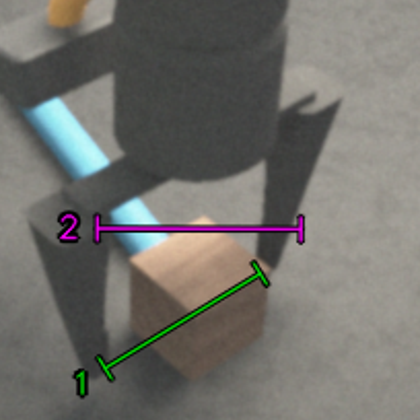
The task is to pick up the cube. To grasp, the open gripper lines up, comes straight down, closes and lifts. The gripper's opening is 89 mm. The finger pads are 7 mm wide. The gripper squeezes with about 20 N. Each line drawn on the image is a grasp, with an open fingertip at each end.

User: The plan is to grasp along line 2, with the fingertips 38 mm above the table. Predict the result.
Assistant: It slips out as the fingers close.
